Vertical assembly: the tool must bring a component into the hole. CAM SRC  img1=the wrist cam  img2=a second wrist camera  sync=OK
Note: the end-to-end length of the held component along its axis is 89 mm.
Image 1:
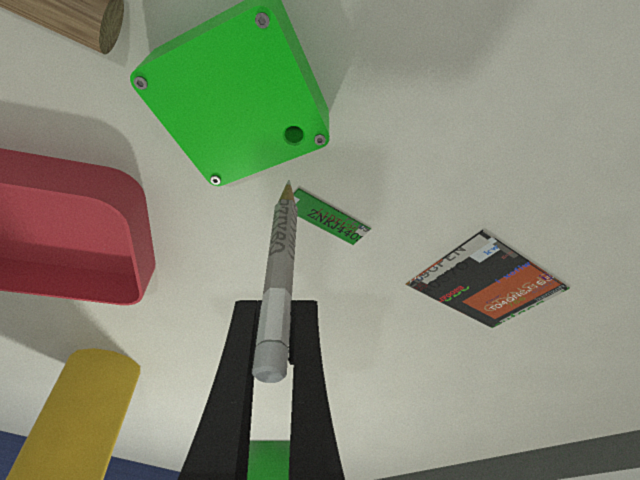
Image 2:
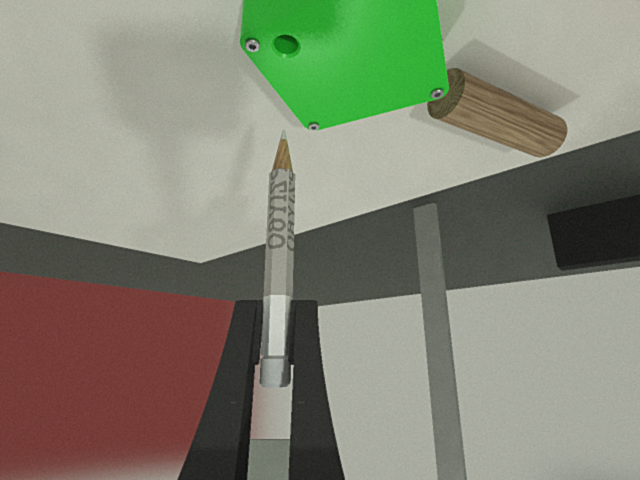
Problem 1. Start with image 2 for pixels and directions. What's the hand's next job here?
It's lined up and straight, so push it straight in.
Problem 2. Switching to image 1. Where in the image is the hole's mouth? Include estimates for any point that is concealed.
(294, 135)
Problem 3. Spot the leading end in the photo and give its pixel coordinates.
(289, 180)
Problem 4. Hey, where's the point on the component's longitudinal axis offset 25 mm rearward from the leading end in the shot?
(285, 218)
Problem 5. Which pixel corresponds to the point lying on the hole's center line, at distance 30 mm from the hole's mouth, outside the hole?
(290, 168)
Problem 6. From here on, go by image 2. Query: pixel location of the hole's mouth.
(286, 46)
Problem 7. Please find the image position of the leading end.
(283, 130)
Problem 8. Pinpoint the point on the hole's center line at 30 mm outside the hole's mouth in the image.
(284, 109)
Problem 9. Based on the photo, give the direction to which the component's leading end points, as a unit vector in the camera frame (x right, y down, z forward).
[0.00, -0.95, 0.30]
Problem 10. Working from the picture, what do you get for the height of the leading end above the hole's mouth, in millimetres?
39.3
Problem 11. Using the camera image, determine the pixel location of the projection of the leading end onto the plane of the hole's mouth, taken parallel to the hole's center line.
(286, 47)
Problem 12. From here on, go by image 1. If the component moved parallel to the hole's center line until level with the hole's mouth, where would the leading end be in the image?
(293, 135)
